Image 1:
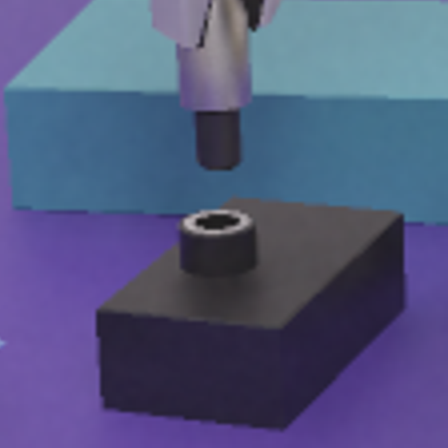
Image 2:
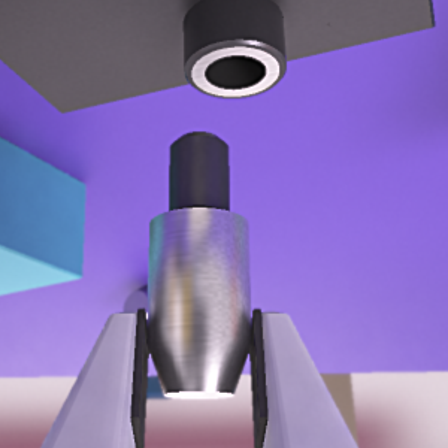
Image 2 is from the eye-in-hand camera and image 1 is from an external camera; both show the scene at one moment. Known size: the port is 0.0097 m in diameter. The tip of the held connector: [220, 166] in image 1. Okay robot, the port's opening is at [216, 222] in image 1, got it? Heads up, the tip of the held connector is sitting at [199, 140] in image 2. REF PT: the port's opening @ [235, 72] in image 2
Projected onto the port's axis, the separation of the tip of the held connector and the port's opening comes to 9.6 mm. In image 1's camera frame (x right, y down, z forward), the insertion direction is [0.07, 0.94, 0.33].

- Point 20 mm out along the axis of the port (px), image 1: [212, 129]
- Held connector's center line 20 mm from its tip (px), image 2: [199, 263]
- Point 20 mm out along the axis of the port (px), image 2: [241, 190]
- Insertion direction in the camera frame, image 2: [-0.02, -0.93, 0.36]
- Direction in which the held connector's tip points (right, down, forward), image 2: [0.00, -0.94, 0.33]
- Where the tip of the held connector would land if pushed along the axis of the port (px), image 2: [197, 88]
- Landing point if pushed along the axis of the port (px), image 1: [222, 210]
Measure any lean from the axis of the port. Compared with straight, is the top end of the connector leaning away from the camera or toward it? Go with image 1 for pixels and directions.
Away
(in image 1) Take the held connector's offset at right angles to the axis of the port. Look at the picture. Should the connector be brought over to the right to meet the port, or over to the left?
left
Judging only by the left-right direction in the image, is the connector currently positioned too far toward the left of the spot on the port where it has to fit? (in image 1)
No
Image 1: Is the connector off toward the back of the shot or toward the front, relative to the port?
Toward the back
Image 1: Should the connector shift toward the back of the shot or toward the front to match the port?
Toward the front
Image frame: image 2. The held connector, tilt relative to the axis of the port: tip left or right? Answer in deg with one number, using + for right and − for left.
1
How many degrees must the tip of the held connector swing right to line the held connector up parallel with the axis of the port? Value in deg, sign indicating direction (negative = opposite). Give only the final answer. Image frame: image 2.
-1
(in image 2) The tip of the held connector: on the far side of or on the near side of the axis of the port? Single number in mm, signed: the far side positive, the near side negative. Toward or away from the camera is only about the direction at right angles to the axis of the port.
3.9
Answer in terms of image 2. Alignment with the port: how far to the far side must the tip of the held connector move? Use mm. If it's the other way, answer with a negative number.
-3.9
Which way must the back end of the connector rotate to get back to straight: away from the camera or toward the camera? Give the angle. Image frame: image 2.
Toward the camera, 2°
